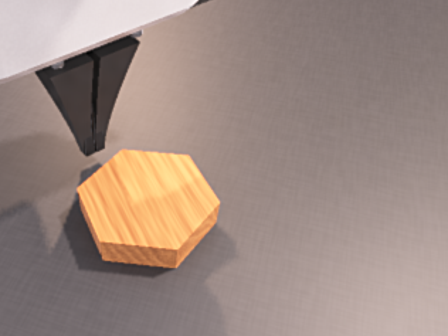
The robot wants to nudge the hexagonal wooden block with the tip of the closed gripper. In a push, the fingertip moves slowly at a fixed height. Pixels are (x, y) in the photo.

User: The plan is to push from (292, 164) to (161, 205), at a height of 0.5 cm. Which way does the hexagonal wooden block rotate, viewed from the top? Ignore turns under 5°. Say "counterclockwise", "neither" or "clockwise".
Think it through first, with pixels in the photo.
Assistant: In the photo, it goes mostly left.
The center of mass is at (147, 205).
The push's line passes through the center of mass.
Pushing left, through the center of mass, slides it with almost no turn.
Answer: neither
